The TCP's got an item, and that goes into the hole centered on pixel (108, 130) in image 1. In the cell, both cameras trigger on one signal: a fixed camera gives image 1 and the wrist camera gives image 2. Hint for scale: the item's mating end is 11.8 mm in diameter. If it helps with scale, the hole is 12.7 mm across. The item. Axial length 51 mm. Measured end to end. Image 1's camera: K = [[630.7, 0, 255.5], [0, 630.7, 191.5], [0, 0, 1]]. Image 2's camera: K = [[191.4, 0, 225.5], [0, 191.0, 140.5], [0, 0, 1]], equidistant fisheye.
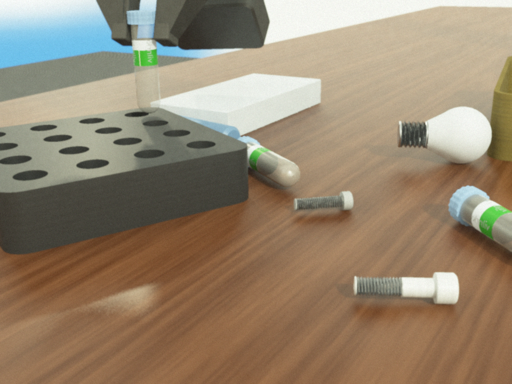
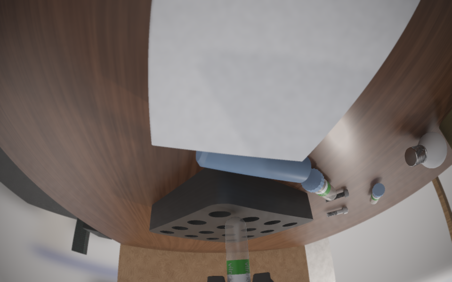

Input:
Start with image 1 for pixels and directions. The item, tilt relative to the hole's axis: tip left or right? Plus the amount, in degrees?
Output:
0 deg
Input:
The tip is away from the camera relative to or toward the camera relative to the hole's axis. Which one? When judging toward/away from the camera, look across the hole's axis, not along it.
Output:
away
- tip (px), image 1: x=149, y=112
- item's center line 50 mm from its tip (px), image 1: x=142, y=12
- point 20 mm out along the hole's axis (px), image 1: x=104, y=88
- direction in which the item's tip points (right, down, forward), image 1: [0.02, 0.94, 0.34]
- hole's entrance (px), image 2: x=225, y=227
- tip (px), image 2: x=234, y=217
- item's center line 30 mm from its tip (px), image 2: x=238, y=269
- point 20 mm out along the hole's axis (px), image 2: x=226, y=253
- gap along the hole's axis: 1.6 mm
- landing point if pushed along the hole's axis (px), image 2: x=234, y=214
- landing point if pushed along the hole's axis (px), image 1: x=149, y=115
